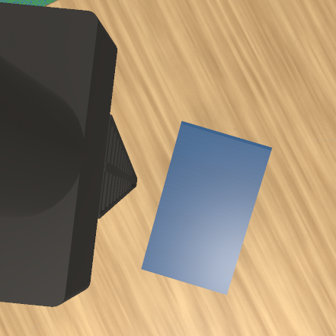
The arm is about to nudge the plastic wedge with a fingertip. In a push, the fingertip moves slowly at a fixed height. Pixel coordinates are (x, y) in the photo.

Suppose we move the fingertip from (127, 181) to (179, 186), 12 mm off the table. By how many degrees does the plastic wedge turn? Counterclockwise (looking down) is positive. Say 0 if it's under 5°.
0
